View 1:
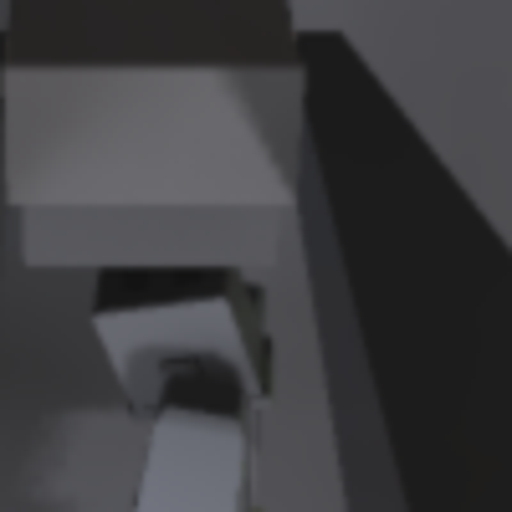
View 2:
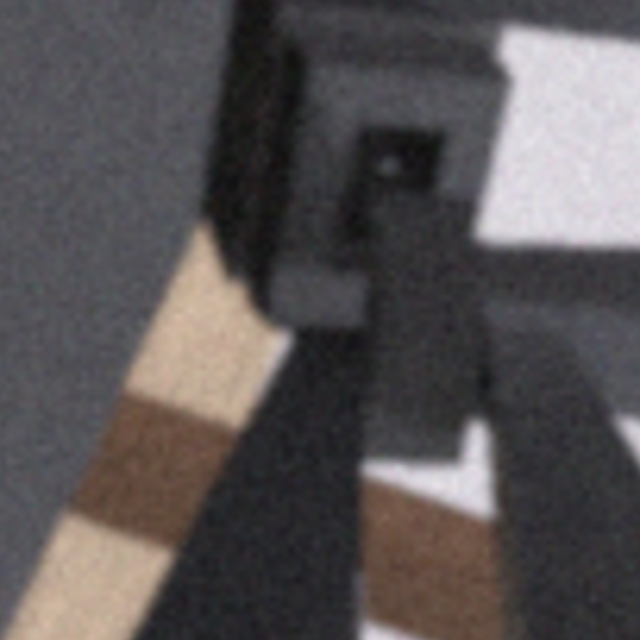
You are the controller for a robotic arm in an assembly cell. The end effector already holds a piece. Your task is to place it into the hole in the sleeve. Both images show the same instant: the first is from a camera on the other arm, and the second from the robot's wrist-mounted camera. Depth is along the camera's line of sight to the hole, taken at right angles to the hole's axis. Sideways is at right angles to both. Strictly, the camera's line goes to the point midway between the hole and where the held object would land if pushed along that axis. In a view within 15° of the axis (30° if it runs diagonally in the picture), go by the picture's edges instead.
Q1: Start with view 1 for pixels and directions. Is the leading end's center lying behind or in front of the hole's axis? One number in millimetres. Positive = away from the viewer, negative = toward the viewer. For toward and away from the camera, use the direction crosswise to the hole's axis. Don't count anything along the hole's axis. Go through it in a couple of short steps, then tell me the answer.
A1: View 1: leading end at (160, 277), hole at (148, 219)
View 2: leading end at (417, 251), hole at (387, 202)
Let g be the gap along the axis, d the offset away from view 1's camera, and s the offset to the right in view 1
s ≈ 1.5 mm
In view 1 it looks 6.3 mm out along the axis: 0.86 g - 0.52 d = 6.3
In view 2 it looks 0.3 mm across the axis (right is positive): -0.83 d - 0.56 s = 0.3
Solving: g = 6.5 mm, d = -1.4 mm
Answer: -1.4

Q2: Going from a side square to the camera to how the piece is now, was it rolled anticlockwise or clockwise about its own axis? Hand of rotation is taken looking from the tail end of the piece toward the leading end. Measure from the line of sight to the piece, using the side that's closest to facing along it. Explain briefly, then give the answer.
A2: Across its leading end, its midline runs from (95, 286) to (227, 268)
Square to the camera, that would run from (96, 303) to (224, 251)
So it's rolled about 21° anticlockwise
Answer: Anticlockwise

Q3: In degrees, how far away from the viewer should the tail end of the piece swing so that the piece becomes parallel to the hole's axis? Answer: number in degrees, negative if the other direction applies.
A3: -12

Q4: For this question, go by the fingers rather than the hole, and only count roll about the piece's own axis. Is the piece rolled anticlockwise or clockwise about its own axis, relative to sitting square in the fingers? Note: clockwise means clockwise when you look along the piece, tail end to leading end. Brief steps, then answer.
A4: Across its leading end, its midline runs from (95, 286) to (227, 268)
Square in the fingers, that would run from (96, 282) to (226, 272)
So it's rolled about 5° clockwise
Answer: Clockwise

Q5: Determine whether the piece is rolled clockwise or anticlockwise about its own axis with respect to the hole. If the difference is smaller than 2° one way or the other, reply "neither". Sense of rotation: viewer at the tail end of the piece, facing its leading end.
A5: Anticlockwise

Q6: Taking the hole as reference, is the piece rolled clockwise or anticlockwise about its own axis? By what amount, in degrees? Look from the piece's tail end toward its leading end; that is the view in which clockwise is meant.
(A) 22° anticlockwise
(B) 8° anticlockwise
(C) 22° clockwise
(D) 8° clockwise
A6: B
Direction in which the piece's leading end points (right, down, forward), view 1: [-0.30, -0.75, -0.60]
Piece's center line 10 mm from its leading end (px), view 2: (419, 334)
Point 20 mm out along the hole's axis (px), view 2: (448, 316)
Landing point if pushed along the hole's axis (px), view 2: (398, 216)
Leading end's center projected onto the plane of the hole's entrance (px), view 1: (161, 226)

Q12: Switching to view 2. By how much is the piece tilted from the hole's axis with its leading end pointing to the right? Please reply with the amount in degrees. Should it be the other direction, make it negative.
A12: +19
